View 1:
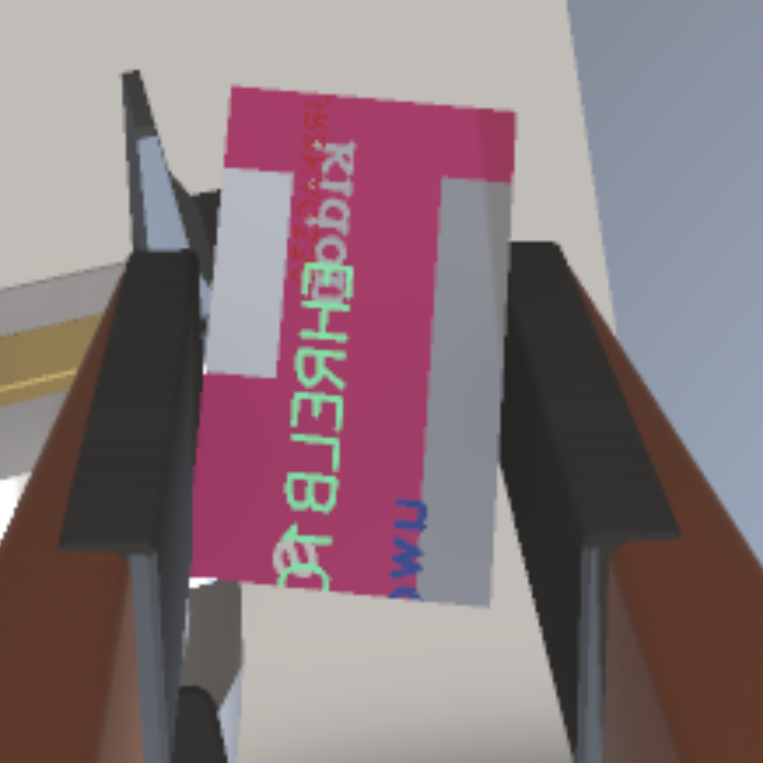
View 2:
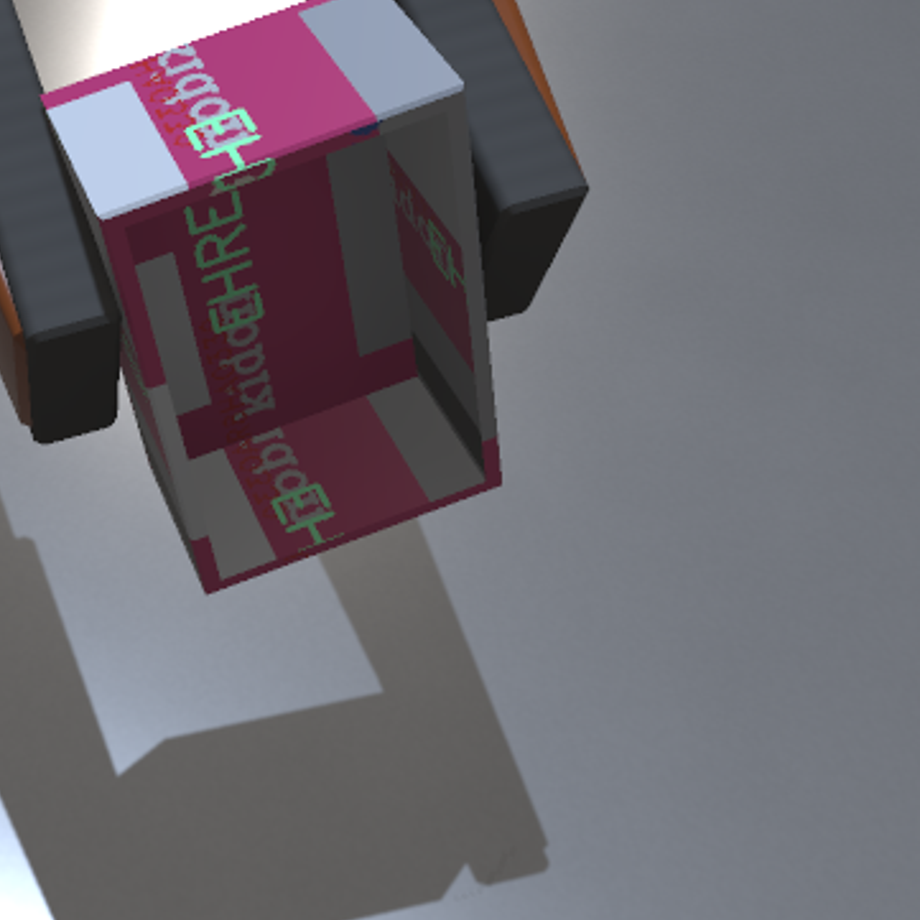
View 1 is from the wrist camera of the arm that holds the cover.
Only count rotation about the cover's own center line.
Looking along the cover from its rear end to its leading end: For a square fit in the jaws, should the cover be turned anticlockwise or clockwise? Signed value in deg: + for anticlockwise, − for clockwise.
+6.4
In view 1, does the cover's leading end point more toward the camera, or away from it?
away
